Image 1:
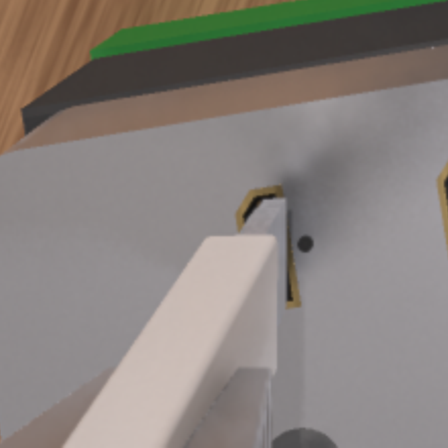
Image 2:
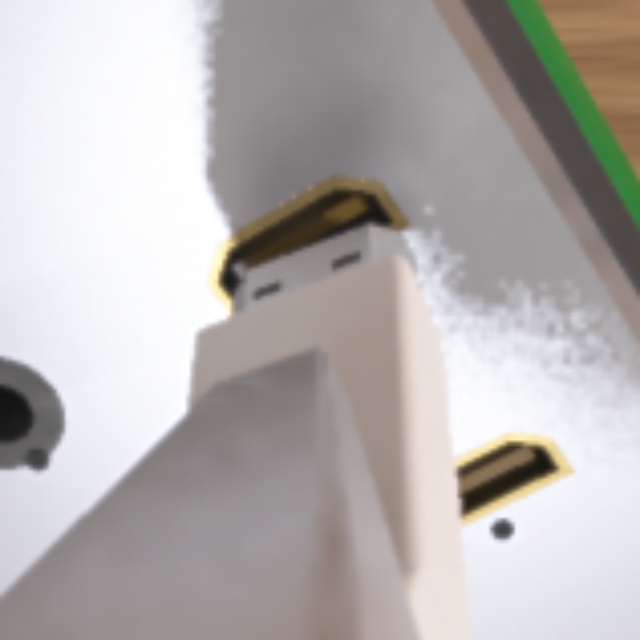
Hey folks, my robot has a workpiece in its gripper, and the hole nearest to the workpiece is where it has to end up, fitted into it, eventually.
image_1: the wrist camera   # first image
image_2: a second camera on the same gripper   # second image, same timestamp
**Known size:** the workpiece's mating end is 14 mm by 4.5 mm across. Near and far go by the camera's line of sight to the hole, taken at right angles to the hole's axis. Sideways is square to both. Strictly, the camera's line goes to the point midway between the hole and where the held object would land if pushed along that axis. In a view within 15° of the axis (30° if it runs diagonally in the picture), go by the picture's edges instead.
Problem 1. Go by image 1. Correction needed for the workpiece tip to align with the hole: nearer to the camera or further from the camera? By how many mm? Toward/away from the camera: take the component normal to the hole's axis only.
1.8 mm further
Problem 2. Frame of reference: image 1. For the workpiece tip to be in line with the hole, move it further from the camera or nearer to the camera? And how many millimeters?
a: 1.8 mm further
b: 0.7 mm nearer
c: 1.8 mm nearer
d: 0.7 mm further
a
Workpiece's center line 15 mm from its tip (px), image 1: (221, 339)
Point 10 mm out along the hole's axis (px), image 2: (292, 309)
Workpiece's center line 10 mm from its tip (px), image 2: (319, 343)
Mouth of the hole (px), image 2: (297, 243)
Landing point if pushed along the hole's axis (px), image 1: (276, 239)
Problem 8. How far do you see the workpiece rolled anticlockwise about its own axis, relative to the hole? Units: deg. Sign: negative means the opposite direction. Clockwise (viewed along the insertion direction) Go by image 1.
-9
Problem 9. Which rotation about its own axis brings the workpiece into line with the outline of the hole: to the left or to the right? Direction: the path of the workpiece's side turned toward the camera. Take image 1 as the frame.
Left
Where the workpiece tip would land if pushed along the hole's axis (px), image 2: (320, 252)
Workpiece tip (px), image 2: (319, 270)
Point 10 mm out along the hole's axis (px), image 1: (234, 302)
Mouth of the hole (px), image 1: (266, 249)
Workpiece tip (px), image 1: (268, 253)
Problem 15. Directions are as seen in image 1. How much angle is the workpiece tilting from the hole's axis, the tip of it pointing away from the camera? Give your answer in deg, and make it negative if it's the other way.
1
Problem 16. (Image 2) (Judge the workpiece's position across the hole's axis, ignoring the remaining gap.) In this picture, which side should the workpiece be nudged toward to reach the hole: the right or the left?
It should be nudged toward the left.
